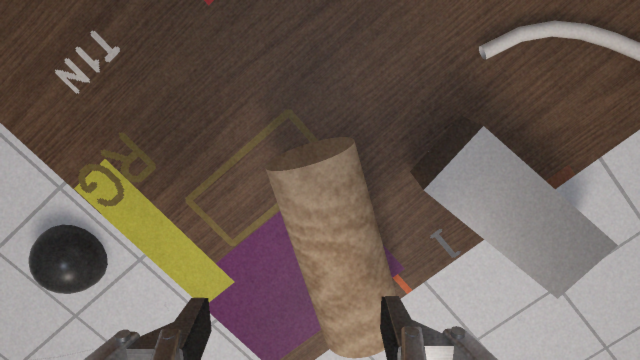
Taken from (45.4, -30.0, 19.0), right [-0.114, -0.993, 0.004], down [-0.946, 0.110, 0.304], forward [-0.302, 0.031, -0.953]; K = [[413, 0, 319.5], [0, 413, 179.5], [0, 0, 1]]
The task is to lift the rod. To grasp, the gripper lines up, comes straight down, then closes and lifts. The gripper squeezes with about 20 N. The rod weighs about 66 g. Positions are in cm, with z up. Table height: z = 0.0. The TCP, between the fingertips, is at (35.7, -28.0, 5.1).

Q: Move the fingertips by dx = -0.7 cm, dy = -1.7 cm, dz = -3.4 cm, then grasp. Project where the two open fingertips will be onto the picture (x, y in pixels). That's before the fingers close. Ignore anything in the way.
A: (266, 279) and (406, 277)

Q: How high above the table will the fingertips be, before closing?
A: 1.6 cm

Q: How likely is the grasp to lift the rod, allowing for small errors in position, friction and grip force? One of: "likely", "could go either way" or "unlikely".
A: likely

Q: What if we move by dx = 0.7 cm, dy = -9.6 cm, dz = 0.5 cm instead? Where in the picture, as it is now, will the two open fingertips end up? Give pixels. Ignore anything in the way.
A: (458, 280) and (639, 279)

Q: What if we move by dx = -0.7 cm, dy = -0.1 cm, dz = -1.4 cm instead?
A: (224, 306) and (380, 304)
